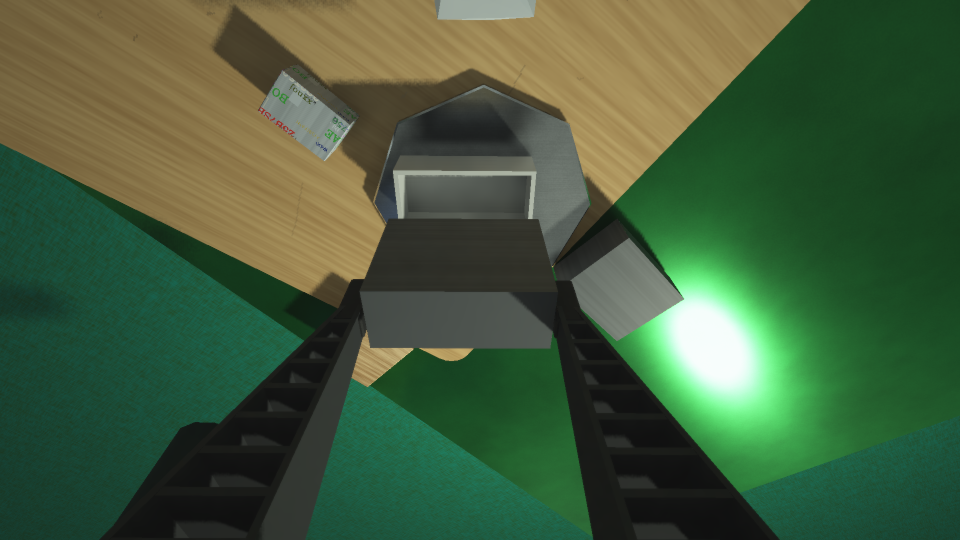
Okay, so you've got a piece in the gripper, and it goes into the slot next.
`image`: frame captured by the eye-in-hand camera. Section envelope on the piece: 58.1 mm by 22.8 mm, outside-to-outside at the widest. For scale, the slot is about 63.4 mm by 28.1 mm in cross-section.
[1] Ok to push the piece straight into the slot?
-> Yes. It's lined up and straight, so push it straight in.
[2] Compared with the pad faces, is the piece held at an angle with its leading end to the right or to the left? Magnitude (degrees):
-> Left, 0.2°
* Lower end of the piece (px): (464, 244)
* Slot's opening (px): (465, 202)
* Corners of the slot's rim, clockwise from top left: (397, 174), (531, 175), (527, 228), (403, 227)
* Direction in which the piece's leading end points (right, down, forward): [0.00, -0.55, 0.83]
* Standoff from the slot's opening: 43.8 mm
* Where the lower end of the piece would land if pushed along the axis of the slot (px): (466, 199)
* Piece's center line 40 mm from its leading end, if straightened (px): (460, 306)
